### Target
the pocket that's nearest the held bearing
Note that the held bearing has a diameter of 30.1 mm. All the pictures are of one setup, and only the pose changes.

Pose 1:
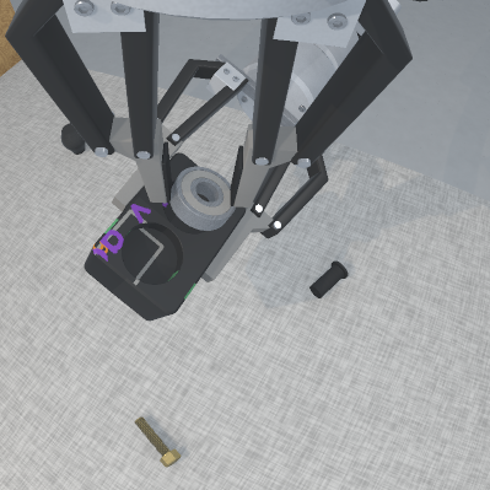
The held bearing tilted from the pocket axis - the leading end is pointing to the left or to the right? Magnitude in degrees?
2° left
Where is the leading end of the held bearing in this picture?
[199, 203]
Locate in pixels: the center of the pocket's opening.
[191, 204]
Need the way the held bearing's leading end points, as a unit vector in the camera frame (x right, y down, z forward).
[-0.39, 0.57, 0.72]
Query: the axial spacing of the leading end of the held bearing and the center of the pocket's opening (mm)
17.1

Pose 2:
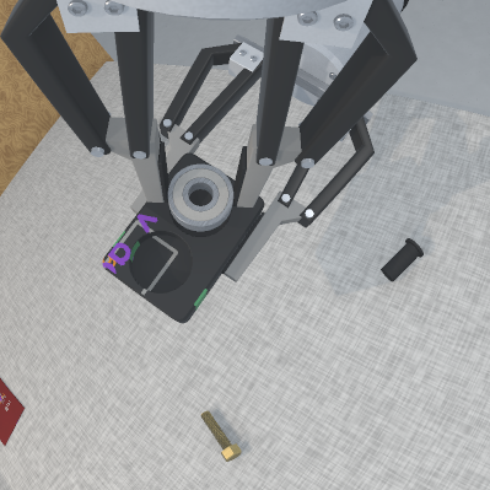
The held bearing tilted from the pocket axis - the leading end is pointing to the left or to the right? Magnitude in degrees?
0°
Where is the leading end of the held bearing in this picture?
[200, 200]
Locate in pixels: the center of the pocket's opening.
[200, 206]
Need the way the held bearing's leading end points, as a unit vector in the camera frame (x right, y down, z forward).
[-0.01, 0.32, 0.95]
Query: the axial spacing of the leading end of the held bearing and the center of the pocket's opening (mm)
9.3
